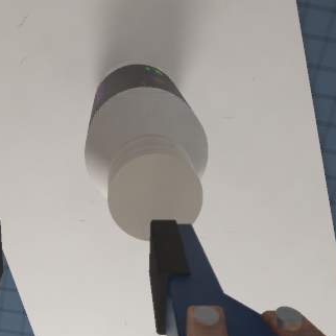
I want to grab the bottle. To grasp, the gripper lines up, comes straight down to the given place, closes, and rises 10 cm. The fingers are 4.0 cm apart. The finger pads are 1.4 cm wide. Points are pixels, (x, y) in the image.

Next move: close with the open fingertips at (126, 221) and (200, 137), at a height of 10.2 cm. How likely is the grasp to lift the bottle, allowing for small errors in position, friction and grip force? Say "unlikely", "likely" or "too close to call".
likely
